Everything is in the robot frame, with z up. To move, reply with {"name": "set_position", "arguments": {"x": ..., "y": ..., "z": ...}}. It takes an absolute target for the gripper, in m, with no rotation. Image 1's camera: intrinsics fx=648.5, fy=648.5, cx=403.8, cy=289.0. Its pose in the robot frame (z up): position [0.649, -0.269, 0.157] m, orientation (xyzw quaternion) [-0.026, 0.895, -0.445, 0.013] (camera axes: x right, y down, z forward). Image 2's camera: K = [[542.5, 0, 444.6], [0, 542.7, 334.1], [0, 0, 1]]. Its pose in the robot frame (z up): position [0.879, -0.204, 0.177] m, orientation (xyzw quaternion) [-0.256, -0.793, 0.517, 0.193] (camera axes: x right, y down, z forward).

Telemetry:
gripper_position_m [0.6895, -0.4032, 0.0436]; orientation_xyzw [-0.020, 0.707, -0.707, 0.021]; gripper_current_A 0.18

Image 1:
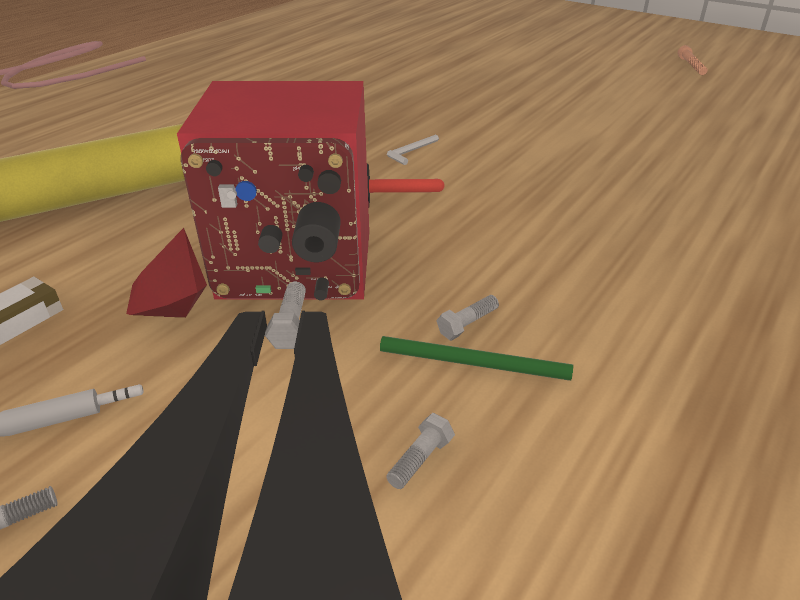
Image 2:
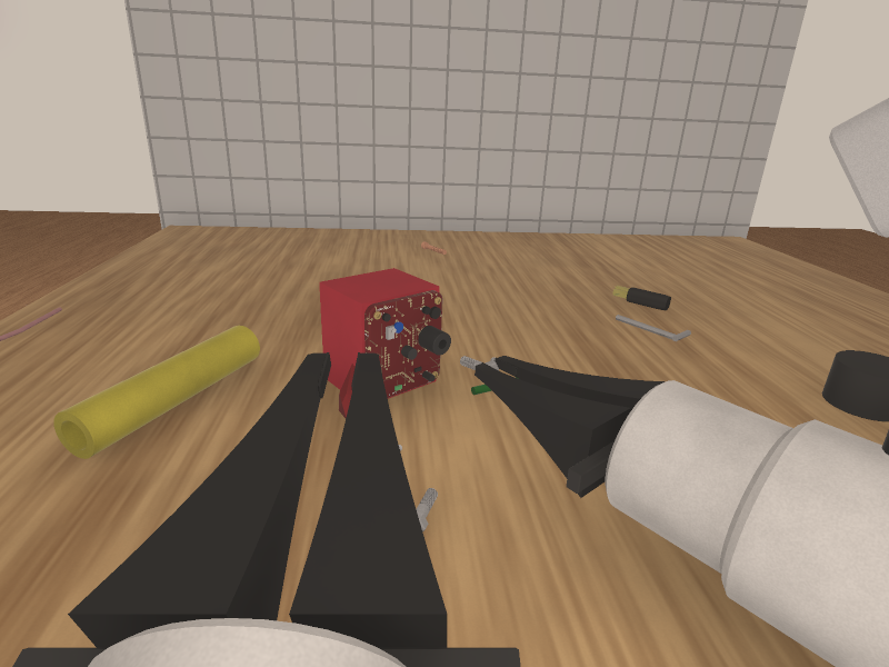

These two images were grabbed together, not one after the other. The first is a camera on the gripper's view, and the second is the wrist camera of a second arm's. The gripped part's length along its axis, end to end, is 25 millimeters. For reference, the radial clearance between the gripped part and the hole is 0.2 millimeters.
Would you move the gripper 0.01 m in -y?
{"name": "set_position", "arguments": {"x": 0.6895, "y": -0.4132, "z": 0.0436}}

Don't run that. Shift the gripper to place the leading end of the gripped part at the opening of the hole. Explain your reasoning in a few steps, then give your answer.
Now at [0.6895, -0.4032, 0.0436]
Move by [-0.0018, -0.0228, 0.0014]
x: 0.6895 - 0.0018 = 0.6877
y: -0.4032 - 0.0228 = -0.4260
z: 0.0436 + 0.0014 = 0.0450
Answer: {"name": "set_position", "arguments": {"x": 0.6877, "y": -0.4260, "z": 0.0450}}
